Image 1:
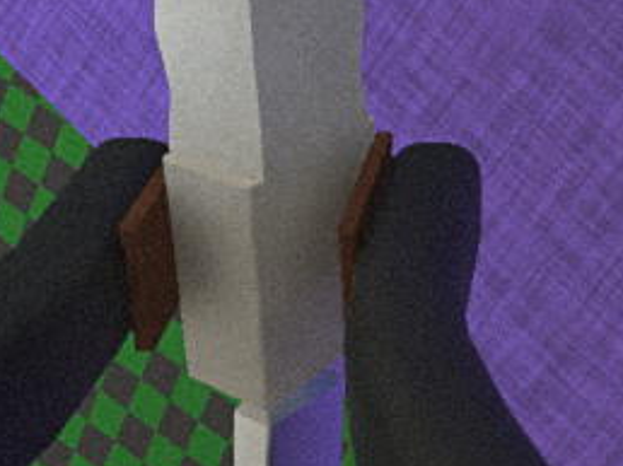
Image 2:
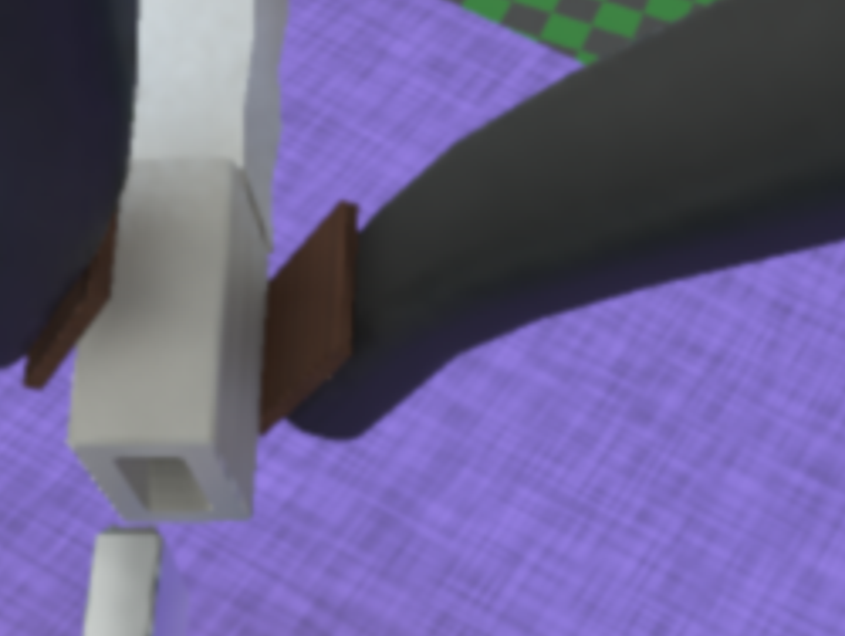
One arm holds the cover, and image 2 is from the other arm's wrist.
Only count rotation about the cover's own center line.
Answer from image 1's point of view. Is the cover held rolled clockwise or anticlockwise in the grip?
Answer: clockwise
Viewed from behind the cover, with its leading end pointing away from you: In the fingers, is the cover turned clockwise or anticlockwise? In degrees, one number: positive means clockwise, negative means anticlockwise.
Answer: 31
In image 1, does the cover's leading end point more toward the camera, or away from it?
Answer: away
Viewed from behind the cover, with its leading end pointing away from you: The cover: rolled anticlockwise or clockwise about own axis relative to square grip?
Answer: clockwise
